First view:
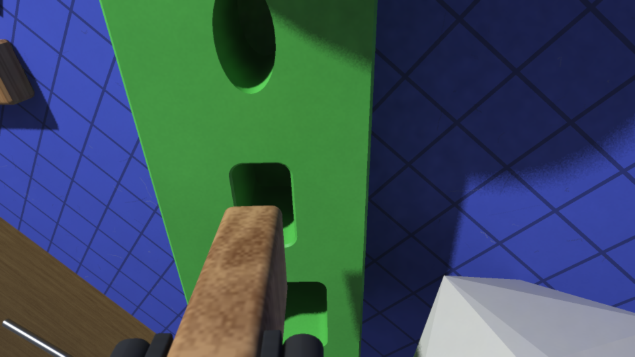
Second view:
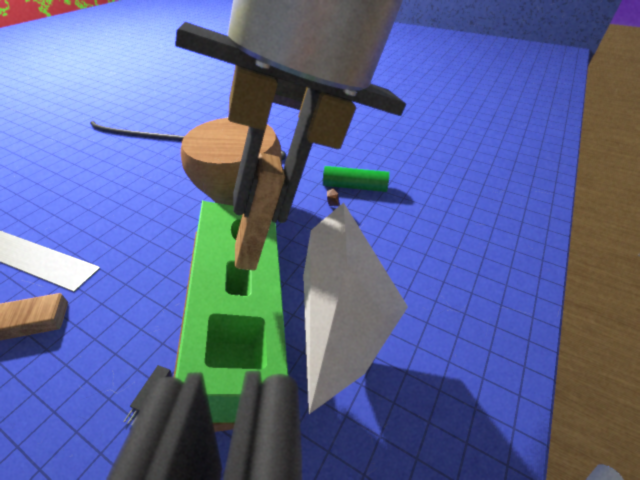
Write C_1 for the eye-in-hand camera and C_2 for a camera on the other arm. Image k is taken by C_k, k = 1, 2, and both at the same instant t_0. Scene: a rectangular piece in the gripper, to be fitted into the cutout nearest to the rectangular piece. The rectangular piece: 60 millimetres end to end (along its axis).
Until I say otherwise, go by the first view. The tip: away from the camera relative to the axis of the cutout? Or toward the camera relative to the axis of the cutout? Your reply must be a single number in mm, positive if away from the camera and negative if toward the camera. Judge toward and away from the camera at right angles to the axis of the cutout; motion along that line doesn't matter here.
-1.2

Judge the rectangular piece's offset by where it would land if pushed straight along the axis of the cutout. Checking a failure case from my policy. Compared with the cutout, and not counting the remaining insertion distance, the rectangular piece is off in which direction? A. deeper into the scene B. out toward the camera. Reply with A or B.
B

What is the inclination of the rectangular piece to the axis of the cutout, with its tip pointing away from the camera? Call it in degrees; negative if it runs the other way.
7

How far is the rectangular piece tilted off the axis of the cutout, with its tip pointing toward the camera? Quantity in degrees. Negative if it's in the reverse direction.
-7
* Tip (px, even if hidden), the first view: [257, 250]
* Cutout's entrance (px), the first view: [264, 208]
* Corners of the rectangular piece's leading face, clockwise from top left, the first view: [230, 209], [276, 207], [282, 287], [241, 289]
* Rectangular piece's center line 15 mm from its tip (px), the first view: [247, 297]
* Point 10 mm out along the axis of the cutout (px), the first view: [260, 233]
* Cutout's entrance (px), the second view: [238, 277]
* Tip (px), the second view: [245, 257]
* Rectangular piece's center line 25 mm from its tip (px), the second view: [255, 222]
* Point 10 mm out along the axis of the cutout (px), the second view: [241, 266]
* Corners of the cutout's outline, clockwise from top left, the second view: [227, 260], [250, 263], [250, 296], [225, 293]
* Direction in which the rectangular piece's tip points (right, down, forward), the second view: [-0.31, 0.79, 0.53]
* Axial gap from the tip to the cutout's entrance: 16.9 mm
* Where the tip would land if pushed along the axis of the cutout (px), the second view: [239, 276]
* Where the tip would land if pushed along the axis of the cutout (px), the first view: [266, 204]

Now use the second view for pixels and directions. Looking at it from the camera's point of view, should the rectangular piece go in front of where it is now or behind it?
front

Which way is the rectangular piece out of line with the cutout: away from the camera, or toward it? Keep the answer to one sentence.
It is out of line away from the camera.
